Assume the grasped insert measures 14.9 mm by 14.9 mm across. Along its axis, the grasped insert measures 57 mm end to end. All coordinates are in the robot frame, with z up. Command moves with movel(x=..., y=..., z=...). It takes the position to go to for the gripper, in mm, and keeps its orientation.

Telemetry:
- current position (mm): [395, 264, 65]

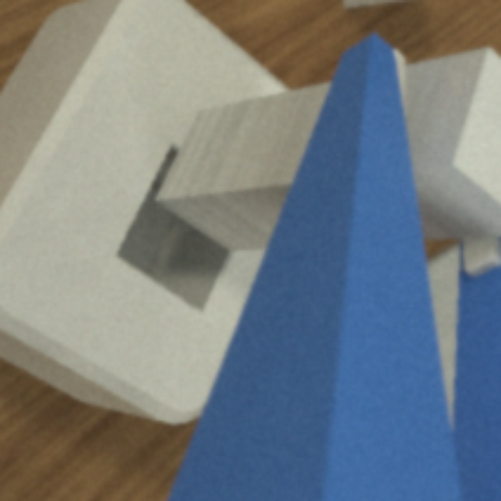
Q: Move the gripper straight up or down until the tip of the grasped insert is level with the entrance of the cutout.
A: movel(x=395, y=264, z=64)
